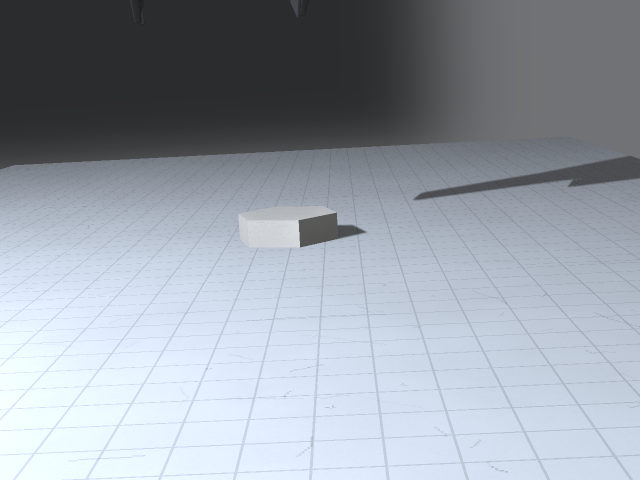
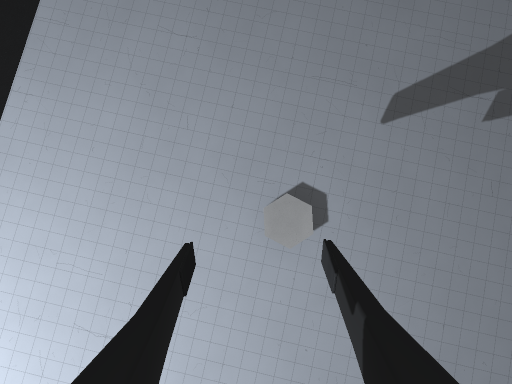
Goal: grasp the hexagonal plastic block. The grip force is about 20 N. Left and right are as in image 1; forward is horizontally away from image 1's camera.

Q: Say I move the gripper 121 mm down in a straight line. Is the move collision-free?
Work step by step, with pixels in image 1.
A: Path of the gripper's tip: [219, 13] to [238, 285]
Height above the table: 105 mm to -17 mm
After 90 mm, a finger hits the hexagonal plastic block at [310, 219].
Answer: No.
